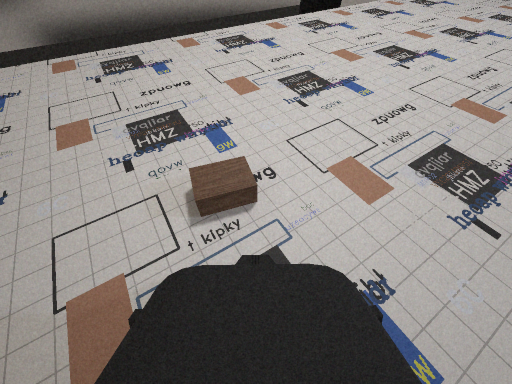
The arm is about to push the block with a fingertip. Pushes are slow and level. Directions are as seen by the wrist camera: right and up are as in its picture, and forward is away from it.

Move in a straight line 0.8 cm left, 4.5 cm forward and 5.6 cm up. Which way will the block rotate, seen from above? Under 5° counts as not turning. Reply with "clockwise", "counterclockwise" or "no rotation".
counterclockwise
